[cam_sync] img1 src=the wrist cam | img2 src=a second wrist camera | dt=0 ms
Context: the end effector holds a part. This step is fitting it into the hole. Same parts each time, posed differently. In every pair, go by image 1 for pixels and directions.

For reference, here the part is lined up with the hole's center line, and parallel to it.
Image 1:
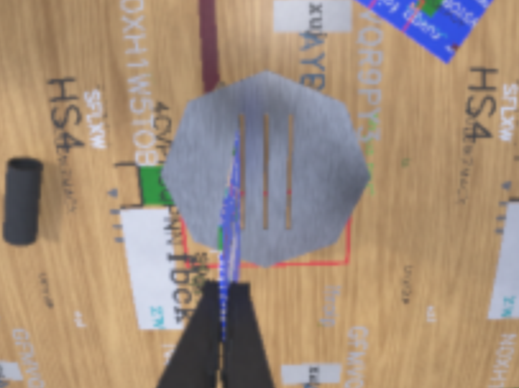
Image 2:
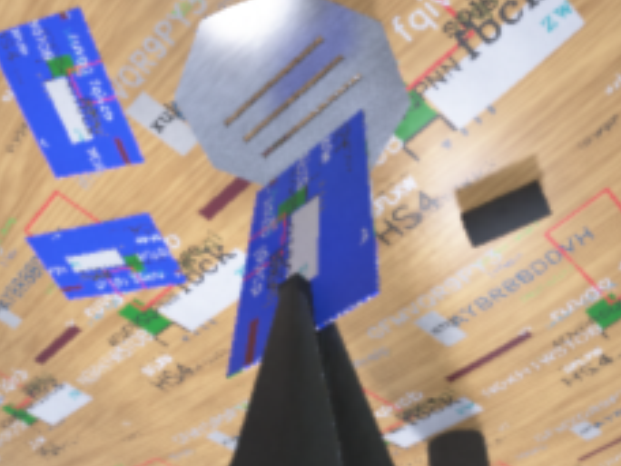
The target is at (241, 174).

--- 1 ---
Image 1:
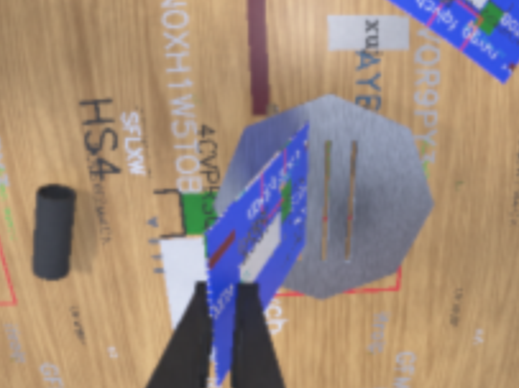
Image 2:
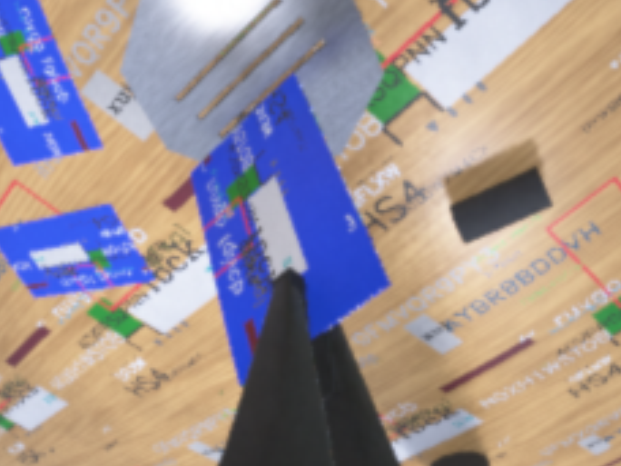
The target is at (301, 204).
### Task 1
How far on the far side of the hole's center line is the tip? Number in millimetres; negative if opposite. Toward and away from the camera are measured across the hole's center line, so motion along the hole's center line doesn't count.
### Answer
-11.7
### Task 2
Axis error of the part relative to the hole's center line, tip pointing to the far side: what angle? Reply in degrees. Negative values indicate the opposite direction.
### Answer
-1.1
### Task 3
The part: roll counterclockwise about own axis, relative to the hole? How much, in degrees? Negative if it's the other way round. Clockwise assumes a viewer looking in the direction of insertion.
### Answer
-0.8
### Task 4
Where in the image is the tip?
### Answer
(306, 185)
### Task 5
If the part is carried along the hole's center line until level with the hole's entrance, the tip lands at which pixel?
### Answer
(304, 176)

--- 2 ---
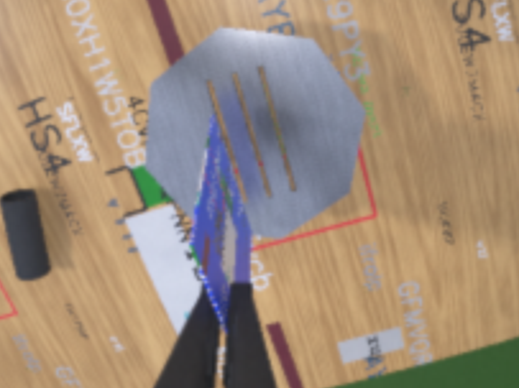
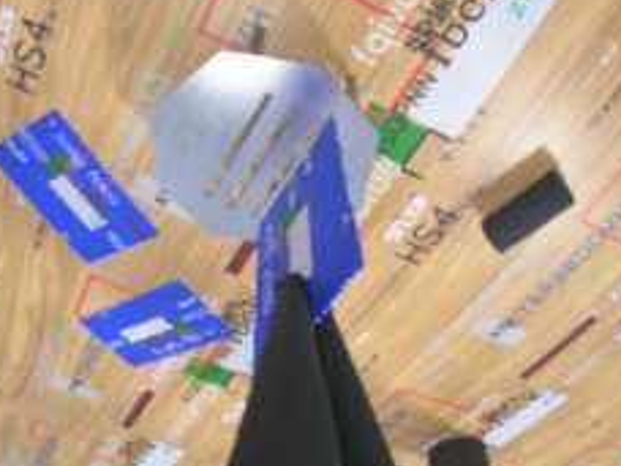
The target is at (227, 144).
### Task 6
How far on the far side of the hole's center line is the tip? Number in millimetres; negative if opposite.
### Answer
8.7
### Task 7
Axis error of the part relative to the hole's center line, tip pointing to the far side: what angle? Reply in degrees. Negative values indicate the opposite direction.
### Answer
-7.5
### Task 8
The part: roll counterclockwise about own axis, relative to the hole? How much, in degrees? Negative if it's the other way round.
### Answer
-0.7
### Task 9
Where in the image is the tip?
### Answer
(232, 175)
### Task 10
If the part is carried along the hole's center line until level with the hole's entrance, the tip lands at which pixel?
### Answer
(234, 165)

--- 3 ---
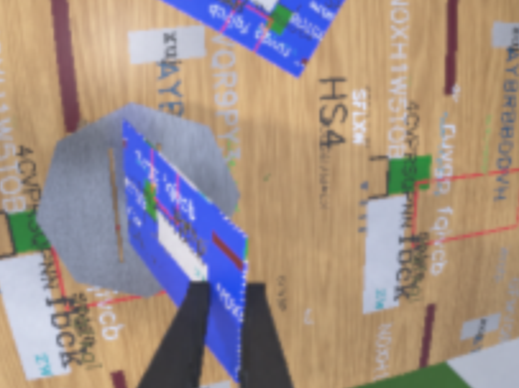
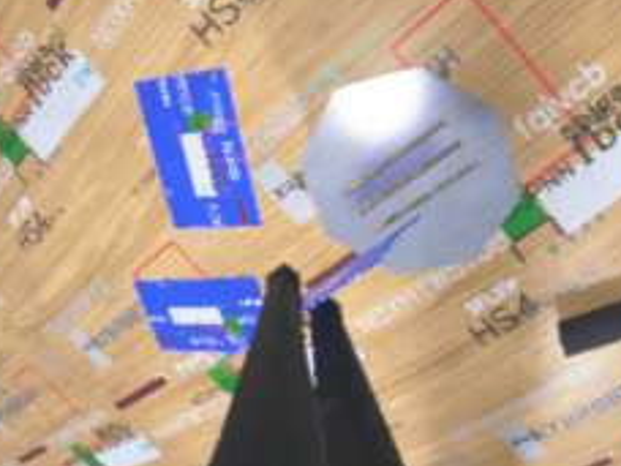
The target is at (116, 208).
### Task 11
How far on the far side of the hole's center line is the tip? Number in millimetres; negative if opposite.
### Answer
-20.2
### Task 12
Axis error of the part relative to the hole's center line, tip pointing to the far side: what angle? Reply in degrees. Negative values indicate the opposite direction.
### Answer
-13.2
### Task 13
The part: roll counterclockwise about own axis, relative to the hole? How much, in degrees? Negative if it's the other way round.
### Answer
0.5
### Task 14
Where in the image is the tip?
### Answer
(126, 183)
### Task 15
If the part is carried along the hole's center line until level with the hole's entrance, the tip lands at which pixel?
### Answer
(120, 162)

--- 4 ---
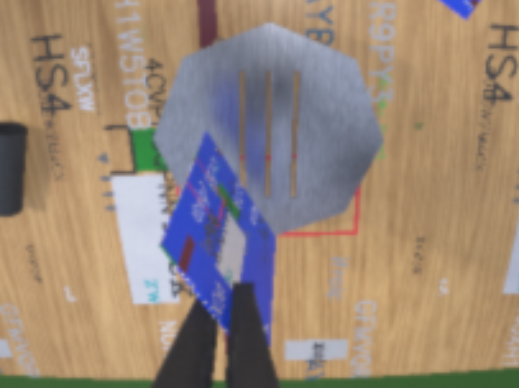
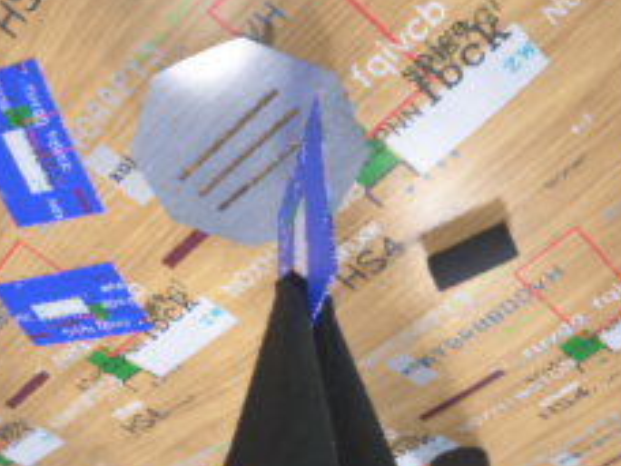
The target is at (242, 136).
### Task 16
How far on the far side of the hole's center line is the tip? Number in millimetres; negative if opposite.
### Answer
17.1
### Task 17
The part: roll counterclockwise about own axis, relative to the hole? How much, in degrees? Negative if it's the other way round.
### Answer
30.5
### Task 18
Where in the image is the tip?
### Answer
(242, 186)
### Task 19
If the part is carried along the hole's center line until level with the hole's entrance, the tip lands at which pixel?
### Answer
(243, 175)

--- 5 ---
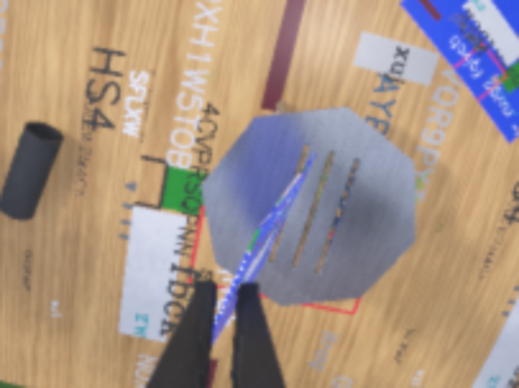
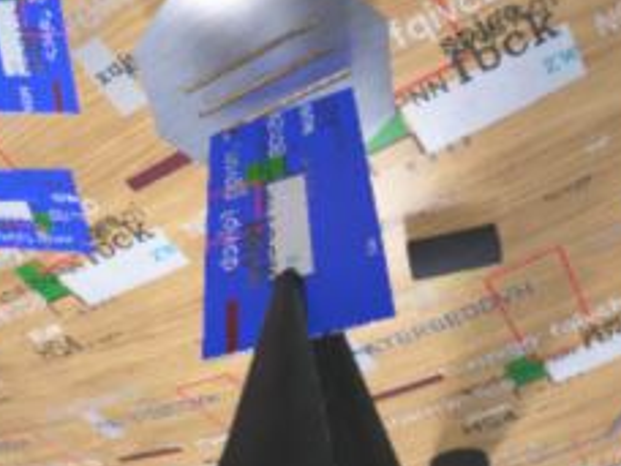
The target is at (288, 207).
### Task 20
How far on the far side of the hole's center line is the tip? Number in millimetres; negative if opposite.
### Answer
-0.1
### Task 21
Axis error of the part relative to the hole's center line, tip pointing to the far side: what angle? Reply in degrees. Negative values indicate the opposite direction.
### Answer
5.8
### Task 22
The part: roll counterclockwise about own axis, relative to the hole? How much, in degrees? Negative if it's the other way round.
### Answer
-7.7
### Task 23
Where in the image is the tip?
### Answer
(287, 211)
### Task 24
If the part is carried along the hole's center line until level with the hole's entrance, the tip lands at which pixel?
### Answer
(287, 206)
